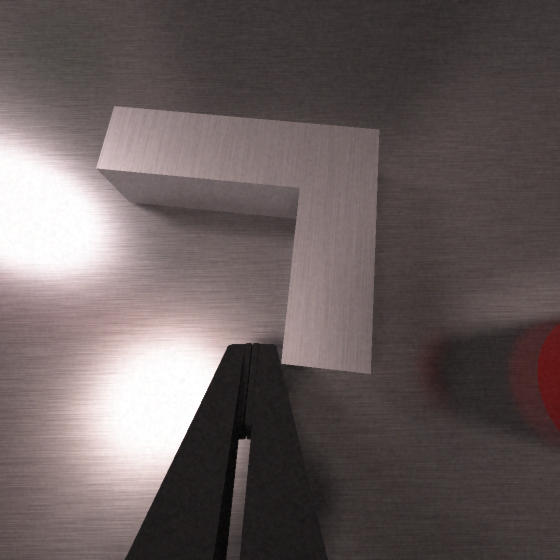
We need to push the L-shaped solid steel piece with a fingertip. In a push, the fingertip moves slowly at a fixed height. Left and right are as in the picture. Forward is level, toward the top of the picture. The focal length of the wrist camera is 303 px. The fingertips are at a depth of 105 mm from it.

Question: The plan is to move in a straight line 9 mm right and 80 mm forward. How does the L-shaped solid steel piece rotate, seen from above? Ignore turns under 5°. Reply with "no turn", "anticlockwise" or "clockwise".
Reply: no turn
